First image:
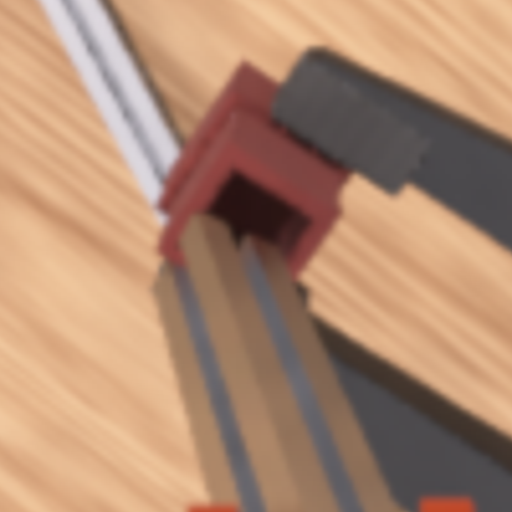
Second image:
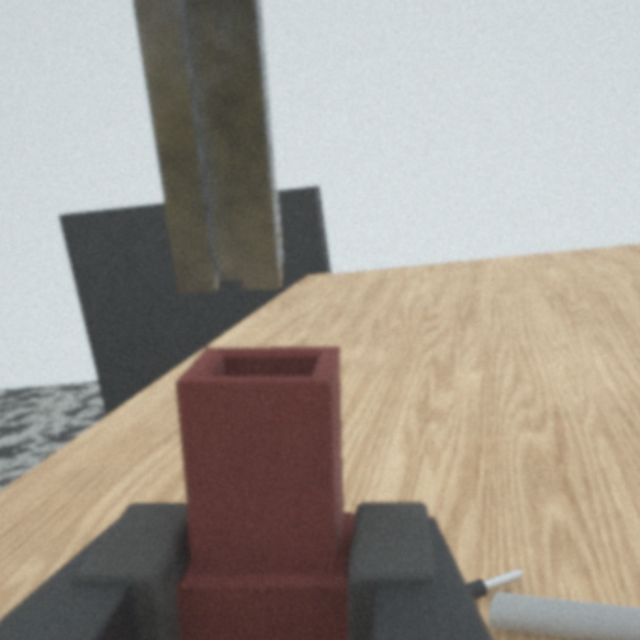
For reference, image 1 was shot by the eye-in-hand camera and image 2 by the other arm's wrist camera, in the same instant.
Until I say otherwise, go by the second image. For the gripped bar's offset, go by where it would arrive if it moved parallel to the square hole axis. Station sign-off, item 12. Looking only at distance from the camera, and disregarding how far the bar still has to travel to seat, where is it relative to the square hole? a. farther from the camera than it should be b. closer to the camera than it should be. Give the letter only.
a

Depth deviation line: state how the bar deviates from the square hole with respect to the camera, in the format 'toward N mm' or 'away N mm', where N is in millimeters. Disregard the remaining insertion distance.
away 2 mm

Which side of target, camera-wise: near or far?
Far.

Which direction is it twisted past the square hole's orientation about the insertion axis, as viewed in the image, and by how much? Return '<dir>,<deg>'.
counterclockwise,5

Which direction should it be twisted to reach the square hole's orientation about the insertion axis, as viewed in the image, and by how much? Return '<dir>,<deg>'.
clockwise,5

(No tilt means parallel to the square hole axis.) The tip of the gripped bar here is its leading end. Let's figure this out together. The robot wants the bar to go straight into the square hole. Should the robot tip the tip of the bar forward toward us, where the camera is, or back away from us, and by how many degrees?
Forward toward us, 13 degrees.

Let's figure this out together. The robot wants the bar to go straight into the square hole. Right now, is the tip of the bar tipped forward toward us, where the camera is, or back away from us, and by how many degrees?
Back away from us, 13 degrees.

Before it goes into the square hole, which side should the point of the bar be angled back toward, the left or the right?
It should be angled back toward the left.

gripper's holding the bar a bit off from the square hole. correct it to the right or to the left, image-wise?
to the right
